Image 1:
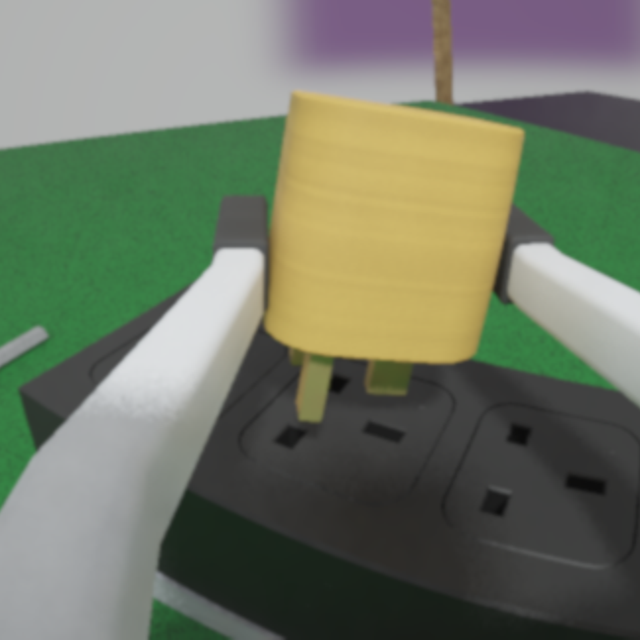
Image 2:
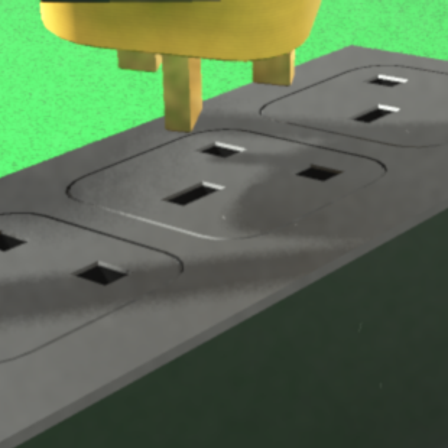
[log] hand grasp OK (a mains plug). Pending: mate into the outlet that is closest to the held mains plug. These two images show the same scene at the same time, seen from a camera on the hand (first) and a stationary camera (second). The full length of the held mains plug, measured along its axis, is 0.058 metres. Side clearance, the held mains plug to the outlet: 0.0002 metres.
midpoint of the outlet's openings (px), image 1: (352,420)
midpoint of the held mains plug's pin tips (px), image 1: (349,388)
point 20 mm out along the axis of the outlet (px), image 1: (358,348)
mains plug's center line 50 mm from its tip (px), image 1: (395,148)
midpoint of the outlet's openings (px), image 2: (226,178)
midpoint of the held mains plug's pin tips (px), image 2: (194,99)
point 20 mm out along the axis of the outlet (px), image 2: (211,56)
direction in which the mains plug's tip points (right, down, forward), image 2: [-0.08, 0.80, 0.60]
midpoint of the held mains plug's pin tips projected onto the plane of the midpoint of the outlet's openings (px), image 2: (204,174)
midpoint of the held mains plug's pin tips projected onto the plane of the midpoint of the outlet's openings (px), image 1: (345,433)
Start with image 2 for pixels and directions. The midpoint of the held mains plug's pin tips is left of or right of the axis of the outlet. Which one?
left
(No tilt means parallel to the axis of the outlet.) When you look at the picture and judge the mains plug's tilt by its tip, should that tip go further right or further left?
The tip should go further right.
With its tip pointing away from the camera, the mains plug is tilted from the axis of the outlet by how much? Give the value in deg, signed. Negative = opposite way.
10
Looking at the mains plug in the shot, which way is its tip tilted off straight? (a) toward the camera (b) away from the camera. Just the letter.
b
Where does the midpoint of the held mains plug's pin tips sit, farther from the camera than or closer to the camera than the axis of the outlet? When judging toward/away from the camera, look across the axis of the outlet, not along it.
farther
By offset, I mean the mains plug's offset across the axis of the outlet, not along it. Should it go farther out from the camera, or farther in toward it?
Farther in toward the camera, 3.1 mm.
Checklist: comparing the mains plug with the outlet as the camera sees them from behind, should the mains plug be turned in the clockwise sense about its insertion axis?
Yes
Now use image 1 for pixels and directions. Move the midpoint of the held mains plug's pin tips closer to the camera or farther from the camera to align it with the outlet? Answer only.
farther
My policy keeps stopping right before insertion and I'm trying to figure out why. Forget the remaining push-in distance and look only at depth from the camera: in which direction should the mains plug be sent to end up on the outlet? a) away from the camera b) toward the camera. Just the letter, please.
a
